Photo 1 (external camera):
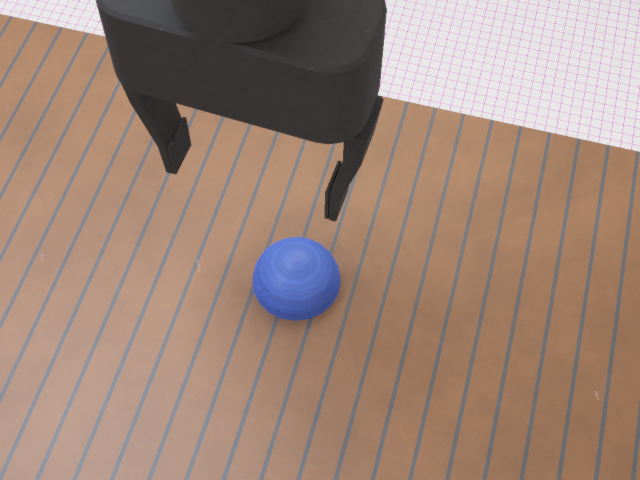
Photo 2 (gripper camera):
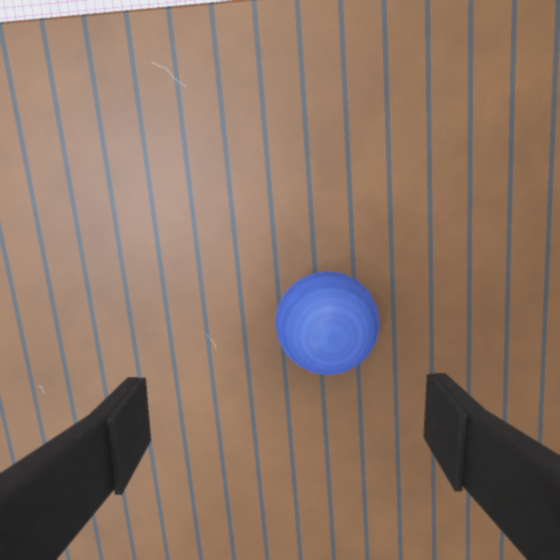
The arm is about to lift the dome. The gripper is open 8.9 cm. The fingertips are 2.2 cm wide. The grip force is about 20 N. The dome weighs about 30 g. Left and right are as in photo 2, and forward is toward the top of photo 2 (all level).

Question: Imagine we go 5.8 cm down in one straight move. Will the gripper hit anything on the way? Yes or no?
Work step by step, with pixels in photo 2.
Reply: Path of the gripper's tip: (286, 407) to (285, 345)
Height above the table: 10.1 cm to 4.4 cm
Nothing is in the way.
Answer: No
